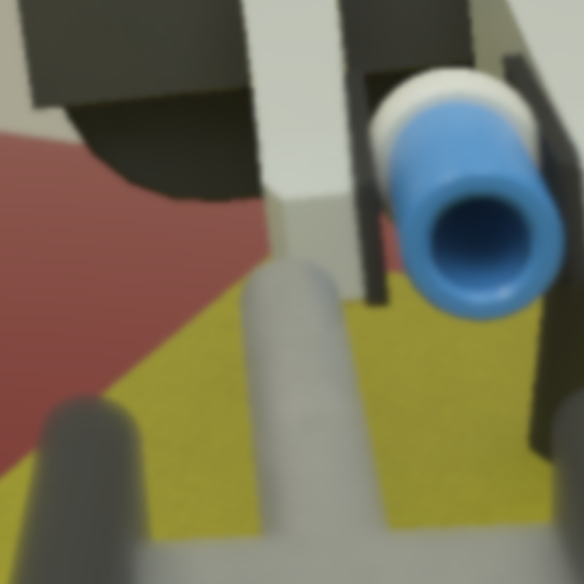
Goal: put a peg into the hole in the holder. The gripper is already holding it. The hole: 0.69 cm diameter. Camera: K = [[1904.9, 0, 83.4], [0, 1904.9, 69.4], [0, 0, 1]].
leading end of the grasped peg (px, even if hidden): (289, 298)
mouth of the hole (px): (481, 246)
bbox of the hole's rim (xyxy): [429, 197, 533, 295]
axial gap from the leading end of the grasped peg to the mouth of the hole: 1.21 cm
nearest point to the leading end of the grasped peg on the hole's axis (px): (498, 302)
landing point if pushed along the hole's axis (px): (291, 243)
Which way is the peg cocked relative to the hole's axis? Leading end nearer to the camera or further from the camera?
nearer
